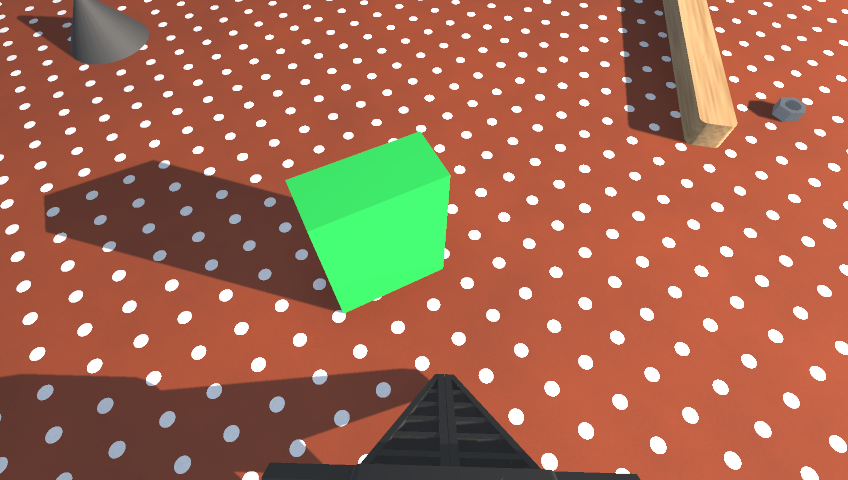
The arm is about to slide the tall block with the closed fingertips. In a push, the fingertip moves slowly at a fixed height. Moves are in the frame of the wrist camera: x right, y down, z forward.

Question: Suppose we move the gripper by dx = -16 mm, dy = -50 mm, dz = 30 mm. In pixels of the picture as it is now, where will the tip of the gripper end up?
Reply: (405, 250)

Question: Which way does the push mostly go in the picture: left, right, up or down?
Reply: up

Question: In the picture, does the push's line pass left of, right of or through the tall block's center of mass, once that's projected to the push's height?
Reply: Right of it

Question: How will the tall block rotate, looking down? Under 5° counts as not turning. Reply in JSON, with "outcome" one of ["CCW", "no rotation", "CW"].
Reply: {"outcome": "CCW"}
